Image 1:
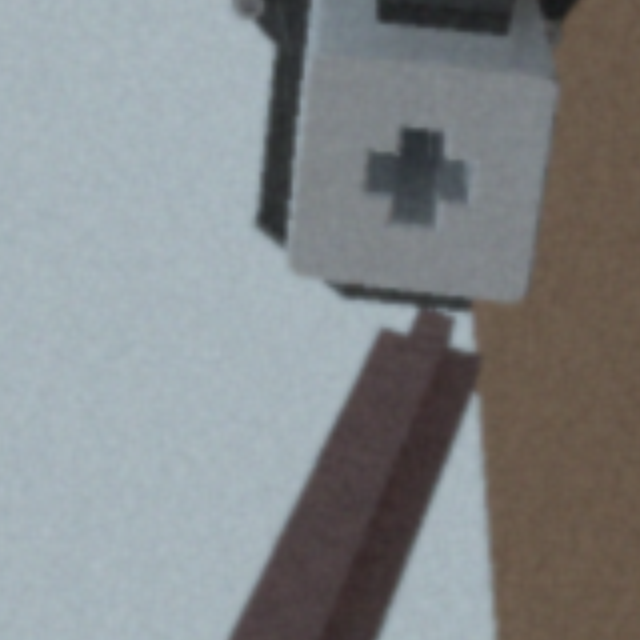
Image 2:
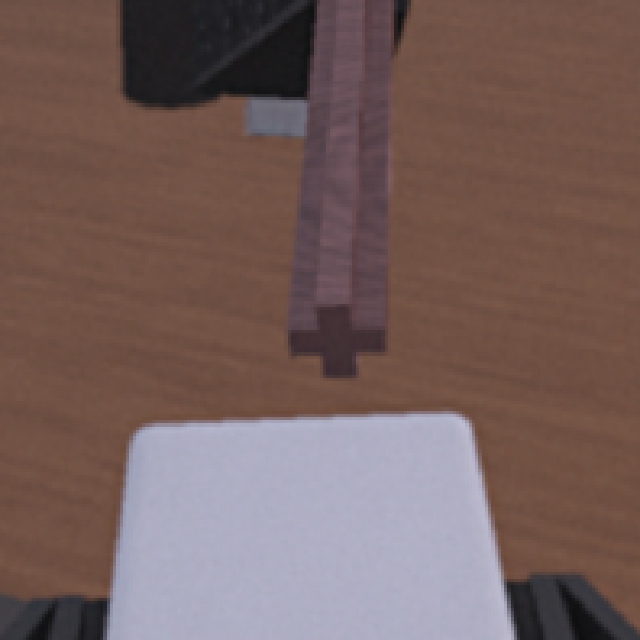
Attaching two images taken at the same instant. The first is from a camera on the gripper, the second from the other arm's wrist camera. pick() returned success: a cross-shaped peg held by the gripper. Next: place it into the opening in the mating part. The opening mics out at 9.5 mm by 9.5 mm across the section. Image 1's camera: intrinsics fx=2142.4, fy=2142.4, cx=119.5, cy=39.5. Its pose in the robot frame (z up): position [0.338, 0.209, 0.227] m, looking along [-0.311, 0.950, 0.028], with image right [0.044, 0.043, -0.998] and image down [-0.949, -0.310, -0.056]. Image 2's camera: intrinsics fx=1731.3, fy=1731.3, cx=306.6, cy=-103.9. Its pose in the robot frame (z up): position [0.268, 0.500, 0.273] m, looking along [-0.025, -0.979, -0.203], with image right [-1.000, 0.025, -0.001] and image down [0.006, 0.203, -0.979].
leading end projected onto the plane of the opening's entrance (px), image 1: [420, 212]
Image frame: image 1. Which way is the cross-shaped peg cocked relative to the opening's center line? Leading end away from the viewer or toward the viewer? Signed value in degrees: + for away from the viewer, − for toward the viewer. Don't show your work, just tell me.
-2.8
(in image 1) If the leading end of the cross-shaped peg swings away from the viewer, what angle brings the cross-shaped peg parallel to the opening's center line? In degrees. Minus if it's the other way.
2.8
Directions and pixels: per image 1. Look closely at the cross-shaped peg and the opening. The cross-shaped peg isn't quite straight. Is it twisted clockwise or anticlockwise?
clockwise
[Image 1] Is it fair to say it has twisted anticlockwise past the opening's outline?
No
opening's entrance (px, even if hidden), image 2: [306, 562]
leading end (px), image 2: [336, 342]
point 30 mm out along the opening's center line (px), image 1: [428, 318]
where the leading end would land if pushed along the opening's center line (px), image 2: [354, 566]
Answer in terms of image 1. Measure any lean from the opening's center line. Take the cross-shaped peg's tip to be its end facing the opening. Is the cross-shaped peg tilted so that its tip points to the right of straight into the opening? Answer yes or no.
yes
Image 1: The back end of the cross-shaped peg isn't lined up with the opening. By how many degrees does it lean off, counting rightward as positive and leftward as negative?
-13.7°
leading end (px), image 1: [428, 356]
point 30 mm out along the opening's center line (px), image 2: [297, 338]
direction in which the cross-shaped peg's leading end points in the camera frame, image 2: [-0.06, 0.48, -0.88]
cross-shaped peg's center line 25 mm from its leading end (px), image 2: [347, 162]
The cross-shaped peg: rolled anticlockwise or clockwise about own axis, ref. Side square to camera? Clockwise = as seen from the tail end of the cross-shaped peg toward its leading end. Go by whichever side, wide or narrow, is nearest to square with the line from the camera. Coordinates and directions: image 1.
anticlockwise
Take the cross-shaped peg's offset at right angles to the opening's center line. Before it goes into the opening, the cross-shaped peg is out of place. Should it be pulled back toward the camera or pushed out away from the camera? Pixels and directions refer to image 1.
Pulled back
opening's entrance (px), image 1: [420, 178]
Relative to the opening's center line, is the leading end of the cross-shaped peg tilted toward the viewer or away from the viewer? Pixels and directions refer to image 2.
away
